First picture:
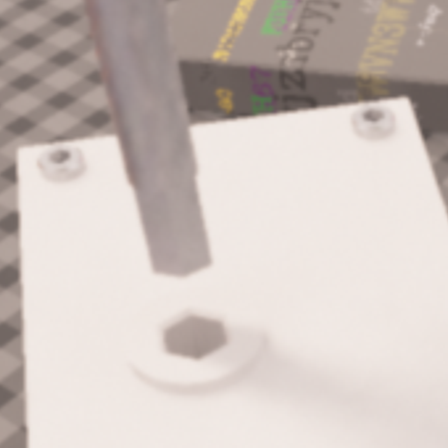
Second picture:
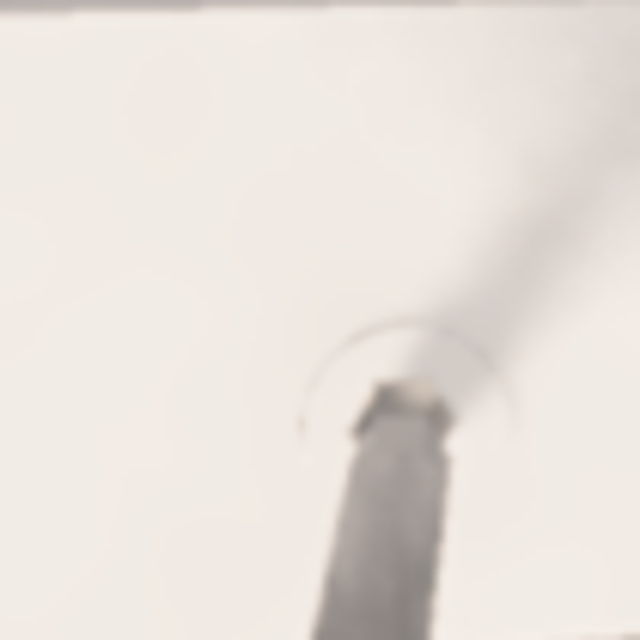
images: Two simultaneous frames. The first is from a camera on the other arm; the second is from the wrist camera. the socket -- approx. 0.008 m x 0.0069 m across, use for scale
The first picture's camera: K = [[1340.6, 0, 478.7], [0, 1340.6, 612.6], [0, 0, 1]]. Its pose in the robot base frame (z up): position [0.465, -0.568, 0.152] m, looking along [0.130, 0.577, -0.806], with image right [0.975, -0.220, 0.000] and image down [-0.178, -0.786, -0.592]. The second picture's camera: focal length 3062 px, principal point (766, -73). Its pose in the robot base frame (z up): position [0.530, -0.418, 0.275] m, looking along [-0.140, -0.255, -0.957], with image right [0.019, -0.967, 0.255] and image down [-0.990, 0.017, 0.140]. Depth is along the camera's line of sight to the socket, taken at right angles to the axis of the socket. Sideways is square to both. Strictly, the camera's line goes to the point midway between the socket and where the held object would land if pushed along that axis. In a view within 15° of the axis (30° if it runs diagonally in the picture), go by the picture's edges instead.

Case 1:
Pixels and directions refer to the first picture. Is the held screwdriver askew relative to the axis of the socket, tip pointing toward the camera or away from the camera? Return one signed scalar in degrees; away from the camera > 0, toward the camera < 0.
-11.1
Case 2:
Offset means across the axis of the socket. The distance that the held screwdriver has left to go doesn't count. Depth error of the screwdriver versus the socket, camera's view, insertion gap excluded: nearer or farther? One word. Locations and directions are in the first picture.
farther
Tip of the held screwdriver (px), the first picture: (182, 264)
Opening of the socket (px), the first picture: (193, 333)
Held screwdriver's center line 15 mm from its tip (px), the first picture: (152, 127)
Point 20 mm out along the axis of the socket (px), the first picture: (159, 180)
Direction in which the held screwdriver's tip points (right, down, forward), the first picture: [0.05, 0.73, 0.68]
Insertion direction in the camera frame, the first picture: [0.00, 0.59, 0.81]
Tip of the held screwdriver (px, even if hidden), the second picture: (402, 457)
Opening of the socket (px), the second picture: (406, 427)
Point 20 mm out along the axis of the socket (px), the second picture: (447, 512)
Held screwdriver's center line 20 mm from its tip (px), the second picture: (385, 553)
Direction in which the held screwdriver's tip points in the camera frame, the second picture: [-0.06, -0.15, 0.99]
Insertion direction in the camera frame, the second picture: [-0.25, -0.14, 0.96]
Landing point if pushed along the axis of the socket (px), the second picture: (386, 423)
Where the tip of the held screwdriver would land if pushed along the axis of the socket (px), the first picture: (196, 324)
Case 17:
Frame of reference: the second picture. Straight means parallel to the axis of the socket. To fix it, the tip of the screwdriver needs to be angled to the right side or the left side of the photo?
It needs to be angled to the left side.
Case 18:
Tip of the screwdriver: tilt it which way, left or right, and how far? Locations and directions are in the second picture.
10.4° to the left
